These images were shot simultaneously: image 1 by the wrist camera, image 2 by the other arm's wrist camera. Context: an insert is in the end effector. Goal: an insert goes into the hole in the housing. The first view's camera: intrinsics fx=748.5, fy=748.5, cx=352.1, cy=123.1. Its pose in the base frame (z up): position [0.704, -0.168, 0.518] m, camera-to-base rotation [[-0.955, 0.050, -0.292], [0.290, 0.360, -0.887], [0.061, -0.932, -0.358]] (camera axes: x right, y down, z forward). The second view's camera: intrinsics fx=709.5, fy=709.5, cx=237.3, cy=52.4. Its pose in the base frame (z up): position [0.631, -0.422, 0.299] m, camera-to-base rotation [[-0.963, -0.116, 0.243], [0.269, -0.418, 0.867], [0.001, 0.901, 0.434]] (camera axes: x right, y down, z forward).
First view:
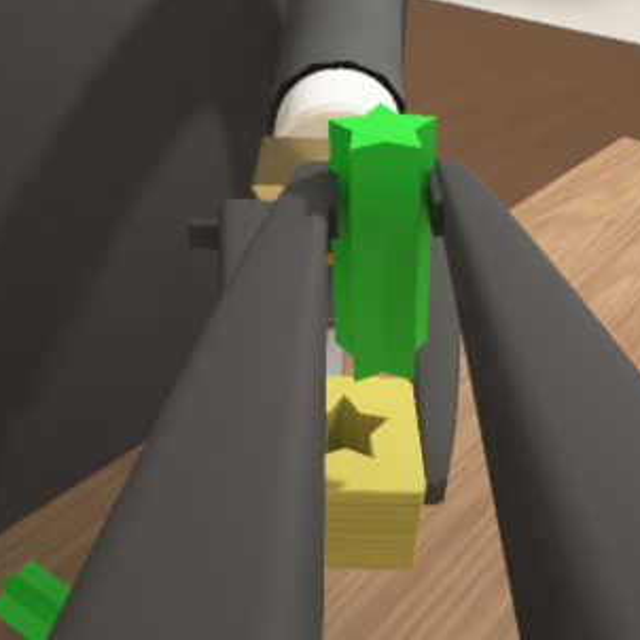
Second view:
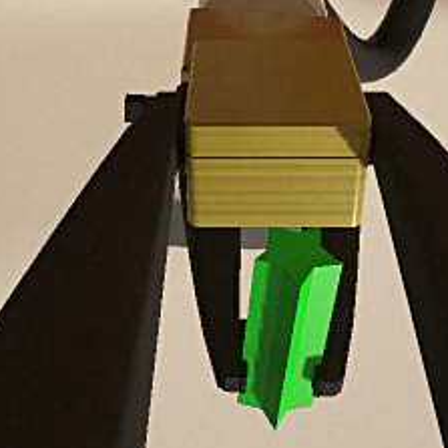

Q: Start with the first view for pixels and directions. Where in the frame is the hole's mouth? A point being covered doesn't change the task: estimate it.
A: (345, 427)
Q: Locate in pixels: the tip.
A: (381, 352)
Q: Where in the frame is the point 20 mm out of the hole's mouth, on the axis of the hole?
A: (350, 358)
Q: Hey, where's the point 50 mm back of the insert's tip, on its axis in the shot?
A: (383, 152)
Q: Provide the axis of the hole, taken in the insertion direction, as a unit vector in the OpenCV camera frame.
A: [-0.06, 0.93, 0.37]
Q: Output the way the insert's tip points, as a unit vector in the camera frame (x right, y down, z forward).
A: [0.01, 0.89, 0.45]
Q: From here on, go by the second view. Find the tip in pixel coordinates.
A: (297, 250)
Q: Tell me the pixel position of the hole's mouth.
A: (271, 173)
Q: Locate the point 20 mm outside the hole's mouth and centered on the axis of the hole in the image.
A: (269, 245)
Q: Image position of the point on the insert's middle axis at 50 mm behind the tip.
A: (275, 381)
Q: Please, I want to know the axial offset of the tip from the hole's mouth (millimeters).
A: 24 mm
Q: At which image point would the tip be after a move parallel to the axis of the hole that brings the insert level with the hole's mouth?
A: (301, 168)
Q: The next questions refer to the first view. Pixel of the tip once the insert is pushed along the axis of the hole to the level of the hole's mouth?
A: (373, 435)
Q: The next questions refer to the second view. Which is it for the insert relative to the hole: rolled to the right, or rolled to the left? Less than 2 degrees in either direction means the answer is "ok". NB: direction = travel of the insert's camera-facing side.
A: ok
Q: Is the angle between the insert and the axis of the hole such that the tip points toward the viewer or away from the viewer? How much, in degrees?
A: toward, 4 degrees
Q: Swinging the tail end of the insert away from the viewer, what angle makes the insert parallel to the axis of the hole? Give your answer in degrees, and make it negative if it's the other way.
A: -4
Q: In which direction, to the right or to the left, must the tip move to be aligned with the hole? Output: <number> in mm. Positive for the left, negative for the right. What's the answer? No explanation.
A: +6
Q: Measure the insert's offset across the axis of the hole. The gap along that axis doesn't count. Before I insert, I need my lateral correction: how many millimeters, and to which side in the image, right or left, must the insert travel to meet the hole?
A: 6 mm, left
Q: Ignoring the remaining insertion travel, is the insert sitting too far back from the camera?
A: Yes.
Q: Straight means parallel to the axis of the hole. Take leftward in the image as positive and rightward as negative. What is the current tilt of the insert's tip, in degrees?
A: -5°
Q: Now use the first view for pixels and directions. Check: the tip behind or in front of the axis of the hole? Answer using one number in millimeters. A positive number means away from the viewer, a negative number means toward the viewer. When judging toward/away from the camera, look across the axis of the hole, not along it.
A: -1
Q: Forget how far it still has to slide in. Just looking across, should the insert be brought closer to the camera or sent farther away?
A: farther away
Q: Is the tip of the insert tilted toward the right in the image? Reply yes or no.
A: yes
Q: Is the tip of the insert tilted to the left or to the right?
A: The tip is tilted to the right.
